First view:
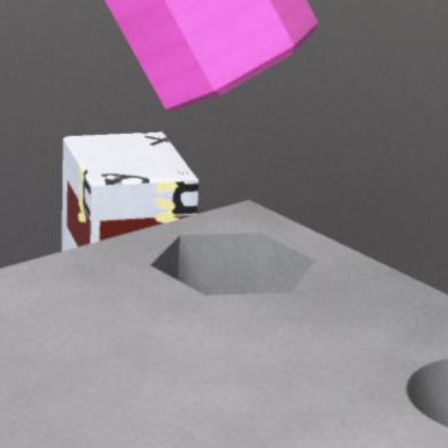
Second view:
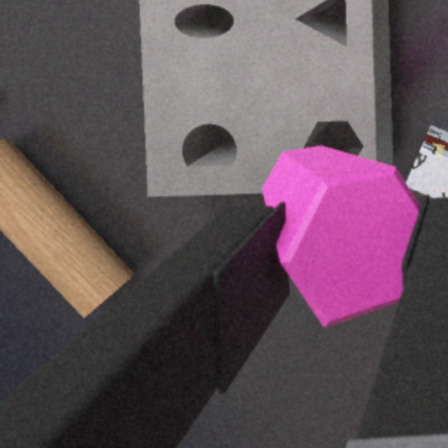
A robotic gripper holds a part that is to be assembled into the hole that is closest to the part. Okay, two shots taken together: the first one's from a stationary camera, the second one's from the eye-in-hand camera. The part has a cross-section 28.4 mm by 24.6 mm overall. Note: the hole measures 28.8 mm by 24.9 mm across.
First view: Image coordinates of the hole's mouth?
[233, 262]
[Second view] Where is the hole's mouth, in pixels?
[333, 146]
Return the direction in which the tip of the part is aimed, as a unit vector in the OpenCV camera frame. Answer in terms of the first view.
[0.47, 0.84, 0.25]
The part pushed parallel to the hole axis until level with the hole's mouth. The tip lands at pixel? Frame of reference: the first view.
[234, 263]
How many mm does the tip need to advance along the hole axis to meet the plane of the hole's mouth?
33.6 mm
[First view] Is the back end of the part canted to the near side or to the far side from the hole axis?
far side
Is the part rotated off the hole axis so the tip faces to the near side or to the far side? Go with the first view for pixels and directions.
near side
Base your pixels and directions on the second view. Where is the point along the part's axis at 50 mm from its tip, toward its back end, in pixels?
[318, 197]
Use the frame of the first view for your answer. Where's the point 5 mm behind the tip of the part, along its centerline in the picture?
[230, 44]
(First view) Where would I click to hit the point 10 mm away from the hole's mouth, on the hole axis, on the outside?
[237, 208]
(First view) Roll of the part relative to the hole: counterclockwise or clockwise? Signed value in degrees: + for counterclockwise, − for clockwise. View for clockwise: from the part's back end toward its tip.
1.0
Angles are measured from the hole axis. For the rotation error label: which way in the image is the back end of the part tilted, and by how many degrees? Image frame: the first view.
Left, 32.1°
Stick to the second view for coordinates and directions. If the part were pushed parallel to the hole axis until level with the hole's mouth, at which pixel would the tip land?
[333, 146]
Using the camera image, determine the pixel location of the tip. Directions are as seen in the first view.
[245, 72]
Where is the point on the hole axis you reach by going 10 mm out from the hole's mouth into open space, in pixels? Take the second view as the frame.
[325, 155]
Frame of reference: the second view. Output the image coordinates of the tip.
[302, 180]
